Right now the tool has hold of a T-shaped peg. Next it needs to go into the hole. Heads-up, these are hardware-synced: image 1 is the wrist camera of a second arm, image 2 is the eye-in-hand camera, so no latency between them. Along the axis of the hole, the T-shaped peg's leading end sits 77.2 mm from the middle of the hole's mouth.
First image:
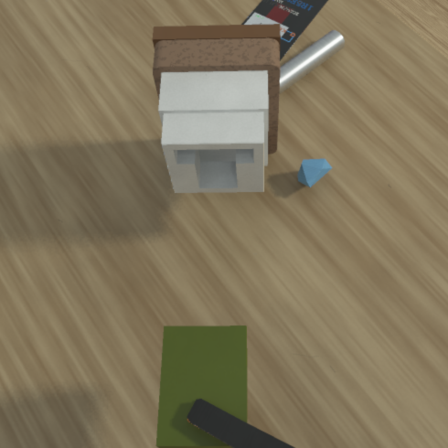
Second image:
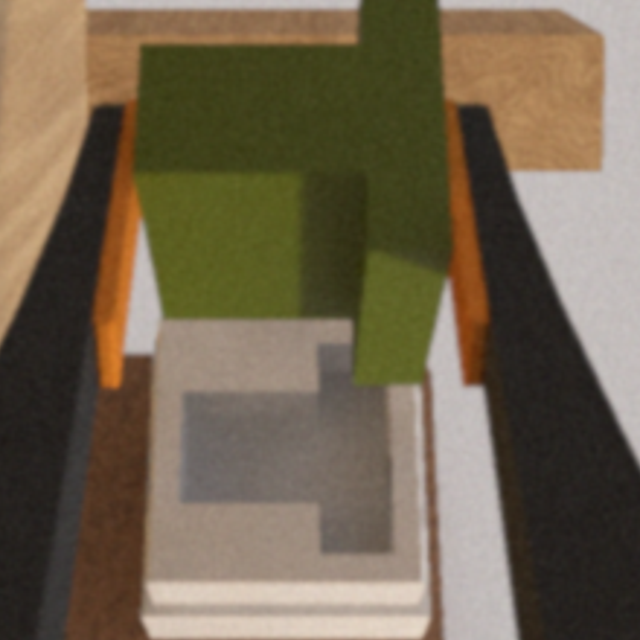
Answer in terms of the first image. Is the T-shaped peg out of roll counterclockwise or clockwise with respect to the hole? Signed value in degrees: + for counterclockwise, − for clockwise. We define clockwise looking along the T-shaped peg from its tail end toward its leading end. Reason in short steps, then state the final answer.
Across its leading end, its midline runs from (169, 337) to (247, 336)
Matched to the hole, that would run from (169, 337) to (247, 336)
So it's rolled about 0°
=> 0
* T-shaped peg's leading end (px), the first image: (208, 336)
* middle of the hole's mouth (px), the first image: (216, 169)
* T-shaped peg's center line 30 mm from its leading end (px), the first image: (206, 417)
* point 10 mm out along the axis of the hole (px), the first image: (215, 189)
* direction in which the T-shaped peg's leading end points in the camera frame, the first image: [0.00, -0.88, 0.48]
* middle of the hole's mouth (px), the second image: (286, 445)
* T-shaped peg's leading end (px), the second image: (290, 262)
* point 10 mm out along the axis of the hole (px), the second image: (285, 428)
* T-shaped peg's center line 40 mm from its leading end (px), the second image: (290, 113)
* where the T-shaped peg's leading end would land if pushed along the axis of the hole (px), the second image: (291, 438)
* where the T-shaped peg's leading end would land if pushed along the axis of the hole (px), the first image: (213, 168)
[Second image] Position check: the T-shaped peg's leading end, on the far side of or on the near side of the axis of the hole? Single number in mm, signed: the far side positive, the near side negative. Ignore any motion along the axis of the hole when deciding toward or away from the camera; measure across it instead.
1.2
